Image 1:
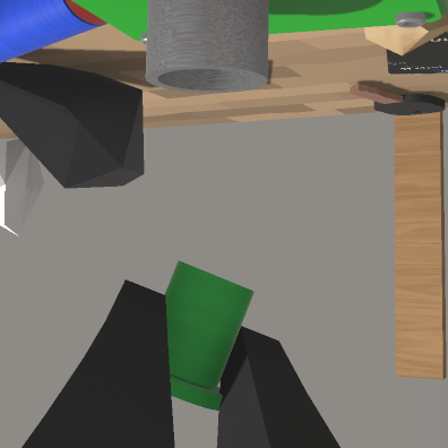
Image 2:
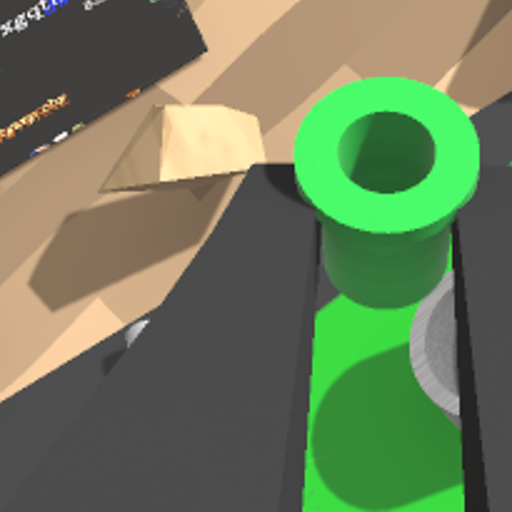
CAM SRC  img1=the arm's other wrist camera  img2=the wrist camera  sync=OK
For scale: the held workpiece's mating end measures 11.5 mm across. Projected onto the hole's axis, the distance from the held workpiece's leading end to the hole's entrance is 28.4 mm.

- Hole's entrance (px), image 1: [206, 80]
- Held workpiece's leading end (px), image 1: [216, 275]
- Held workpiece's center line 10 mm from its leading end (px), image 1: [189, 343]
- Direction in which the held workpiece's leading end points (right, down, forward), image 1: [0.37, -0.92, 0.12]
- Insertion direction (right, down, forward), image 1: [0.03, -0.99, 0.14]
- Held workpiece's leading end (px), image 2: [385, 252]
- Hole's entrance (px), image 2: [488, 335]
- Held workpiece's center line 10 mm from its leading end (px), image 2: [386, 193]
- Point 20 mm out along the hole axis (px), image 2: [429, 258]
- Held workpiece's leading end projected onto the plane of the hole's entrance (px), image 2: [476, 363]
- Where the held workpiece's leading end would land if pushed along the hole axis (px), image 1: [220, 76]
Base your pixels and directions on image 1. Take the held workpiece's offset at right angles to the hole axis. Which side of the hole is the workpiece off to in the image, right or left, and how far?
Right, 2 mm
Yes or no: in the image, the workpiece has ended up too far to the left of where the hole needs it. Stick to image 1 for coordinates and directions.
No
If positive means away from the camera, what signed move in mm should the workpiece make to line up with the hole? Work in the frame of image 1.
+3 mm
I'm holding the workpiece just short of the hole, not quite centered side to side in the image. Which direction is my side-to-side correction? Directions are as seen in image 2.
Rightward.
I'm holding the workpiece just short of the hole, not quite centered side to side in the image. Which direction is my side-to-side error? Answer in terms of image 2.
Leftward.
